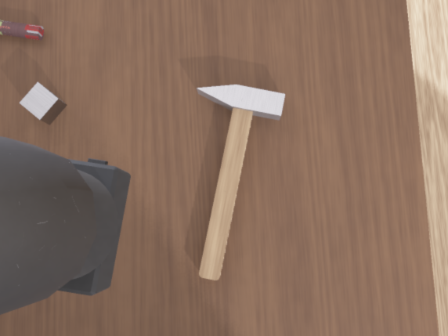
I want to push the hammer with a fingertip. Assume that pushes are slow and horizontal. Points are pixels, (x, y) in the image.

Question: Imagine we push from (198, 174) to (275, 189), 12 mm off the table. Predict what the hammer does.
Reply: It slides, and turns counterclockwise by about 40° (seen from above).
